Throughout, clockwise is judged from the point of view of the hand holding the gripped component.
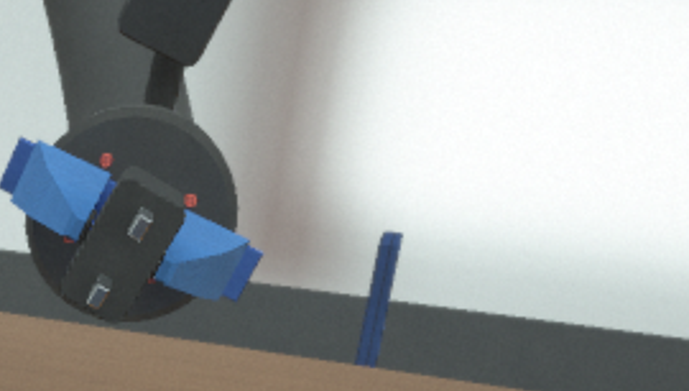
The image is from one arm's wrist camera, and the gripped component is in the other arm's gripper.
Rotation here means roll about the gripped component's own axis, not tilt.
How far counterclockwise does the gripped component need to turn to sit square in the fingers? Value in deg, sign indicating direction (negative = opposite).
-5
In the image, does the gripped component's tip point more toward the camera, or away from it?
toward
